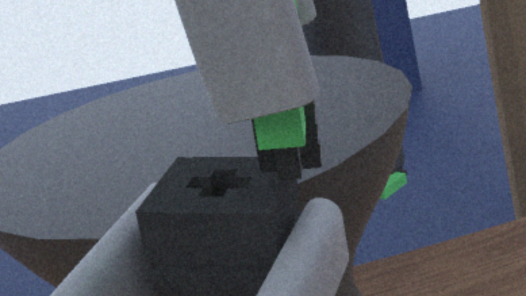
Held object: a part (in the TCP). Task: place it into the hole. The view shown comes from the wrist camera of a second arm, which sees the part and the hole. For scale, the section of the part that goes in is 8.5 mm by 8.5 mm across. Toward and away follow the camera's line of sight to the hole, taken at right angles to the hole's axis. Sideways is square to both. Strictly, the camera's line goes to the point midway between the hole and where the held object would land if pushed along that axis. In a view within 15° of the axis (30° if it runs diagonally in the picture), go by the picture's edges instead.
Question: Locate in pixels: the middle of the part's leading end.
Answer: [291, 165]
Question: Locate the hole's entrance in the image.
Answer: [218, 182]
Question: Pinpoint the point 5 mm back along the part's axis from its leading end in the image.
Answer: [286, 132]
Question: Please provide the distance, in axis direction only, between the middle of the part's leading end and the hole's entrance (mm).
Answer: 3 mm
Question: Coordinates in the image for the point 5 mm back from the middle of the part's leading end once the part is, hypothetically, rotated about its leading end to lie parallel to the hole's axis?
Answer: [287, 131]
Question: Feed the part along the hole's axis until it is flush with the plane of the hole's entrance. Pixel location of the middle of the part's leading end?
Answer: [294, 183]
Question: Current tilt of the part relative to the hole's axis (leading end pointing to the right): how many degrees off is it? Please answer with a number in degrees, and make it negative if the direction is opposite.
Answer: +2
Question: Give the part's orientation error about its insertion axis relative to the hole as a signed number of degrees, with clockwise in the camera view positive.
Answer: -7°
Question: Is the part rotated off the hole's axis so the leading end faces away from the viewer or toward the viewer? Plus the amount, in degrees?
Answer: Away, 5°
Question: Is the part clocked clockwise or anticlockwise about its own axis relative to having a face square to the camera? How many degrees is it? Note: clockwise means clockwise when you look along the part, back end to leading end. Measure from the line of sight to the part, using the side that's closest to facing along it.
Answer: Clockwise, 6°
